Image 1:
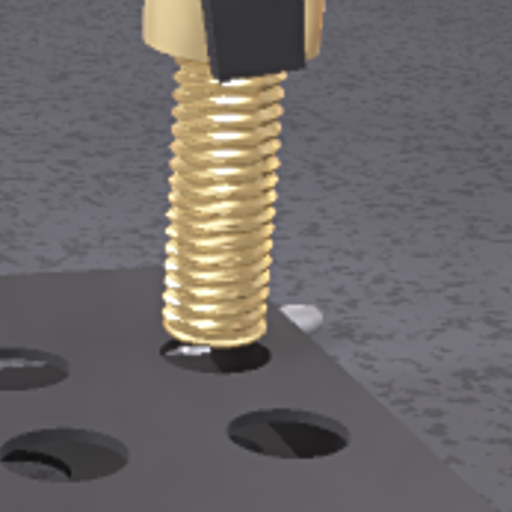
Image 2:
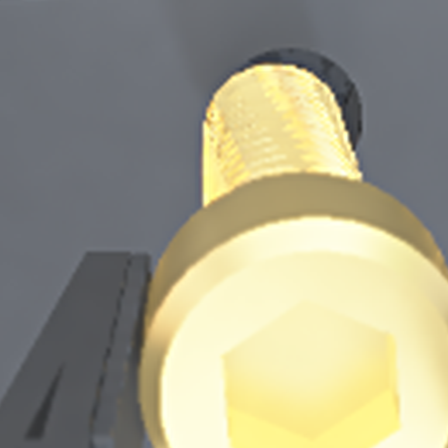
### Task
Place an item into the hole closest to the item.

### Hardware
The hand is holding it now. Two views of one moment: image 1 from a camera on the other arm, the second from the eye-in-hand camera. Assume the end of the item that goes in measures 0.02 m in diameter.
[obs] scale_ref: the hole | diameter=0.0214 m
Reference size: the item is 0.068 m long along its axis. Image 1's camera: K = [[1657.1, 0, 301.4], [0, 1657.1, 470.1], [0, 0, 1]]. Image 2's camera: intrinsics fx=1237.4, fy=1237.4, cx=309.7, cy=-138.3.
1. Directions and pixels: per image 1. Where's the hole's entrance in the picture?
(216, 353)

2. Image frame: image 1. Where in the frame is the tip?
(214, 329)

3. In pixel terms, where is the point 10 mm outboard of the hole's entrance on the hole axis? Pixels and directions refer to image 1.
(218, 303)

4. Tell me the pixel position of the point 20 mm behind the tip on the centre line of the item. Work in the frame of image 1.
(220, 229)

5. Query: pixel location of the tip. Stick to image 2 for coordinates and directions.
(272, 127)

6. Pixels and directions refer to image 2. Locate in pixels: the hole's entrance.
(290, 118)

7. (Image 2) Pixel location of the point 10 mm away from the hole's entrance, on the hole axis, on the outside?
(290, 143)

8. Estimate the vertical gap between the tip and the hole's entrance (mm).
3.9

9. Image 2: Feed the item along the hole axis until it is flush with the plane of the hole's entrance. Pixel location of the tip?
(272, 117)

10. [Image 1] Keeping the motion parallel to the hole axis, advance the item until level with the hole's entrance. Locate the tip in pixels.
(213, 348)

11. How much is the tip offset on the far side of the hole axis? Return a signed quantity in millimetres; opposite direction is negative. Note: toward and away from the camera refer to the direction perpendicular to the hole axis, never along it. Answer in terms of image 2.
-0.1

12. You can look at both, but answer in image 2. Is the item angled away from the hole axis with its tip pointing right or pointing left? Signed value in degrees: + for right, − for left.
-3.5

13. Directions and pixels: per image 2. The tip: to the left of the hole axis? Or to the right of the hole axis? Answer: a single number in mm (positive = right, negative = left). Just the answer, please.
-2.6

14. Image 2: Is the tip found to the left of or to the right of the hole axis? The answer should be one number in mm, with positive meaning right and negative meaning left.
-2.6
